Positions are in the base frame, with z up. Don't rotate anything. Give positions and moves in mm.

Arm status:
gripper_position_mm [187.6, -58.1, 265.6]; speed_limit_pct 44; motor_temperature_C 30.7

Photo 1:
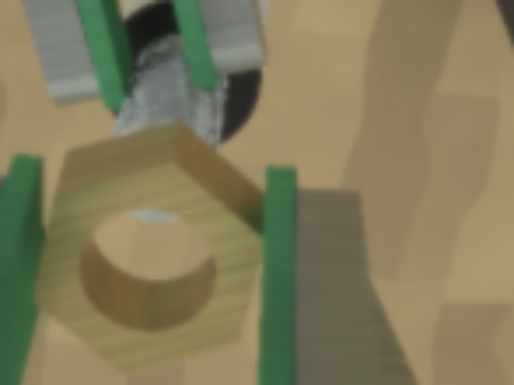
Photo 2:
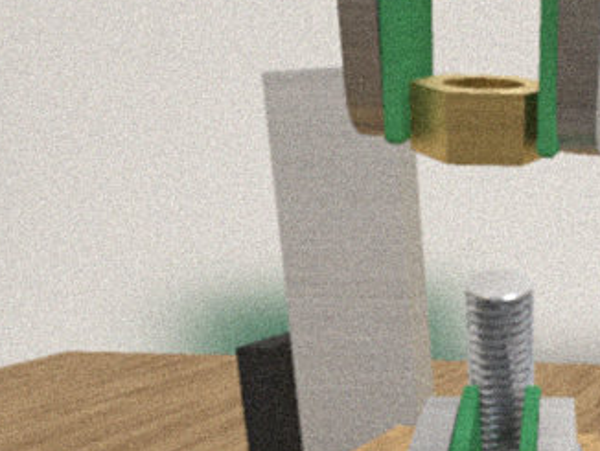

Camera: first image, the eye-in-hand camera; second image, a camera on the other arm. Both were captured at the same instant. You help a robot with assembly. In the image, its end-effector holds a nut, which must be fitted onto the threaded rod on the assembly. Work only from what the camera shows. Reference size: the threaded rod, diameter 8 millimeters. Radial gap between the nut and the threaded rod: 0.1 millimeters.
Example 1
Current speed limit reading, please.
44%
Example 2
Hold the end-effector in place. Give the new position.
[187.6, -58.1, 265.6]
